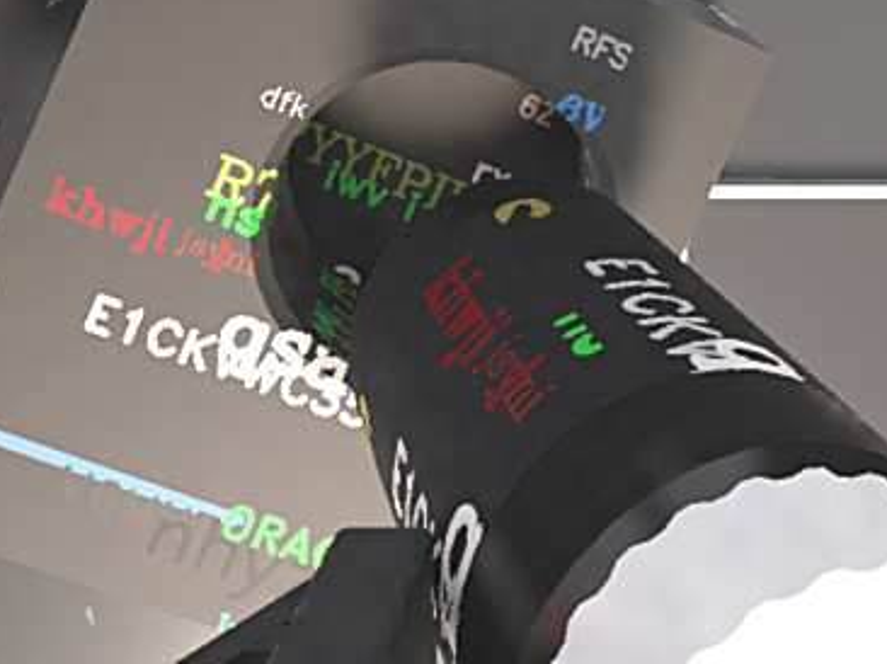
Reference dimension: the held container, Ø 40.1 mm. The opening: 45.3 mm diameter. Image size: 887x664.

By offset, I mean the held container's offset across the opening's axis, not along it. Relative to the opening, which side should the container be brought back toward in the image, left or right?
Left
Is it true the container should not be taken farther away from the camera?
Yes
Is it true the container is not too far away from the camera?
No
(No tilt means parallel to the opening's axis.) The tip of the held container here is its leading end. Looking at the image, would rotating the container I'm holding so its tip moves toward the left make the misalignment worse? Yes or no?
Yes
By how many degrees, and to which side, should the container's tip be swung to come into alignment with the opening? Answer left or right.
11 degrees, right
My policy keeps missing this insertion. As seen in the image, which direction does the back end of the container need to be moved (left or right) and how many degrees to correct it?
Left, 11 degrees
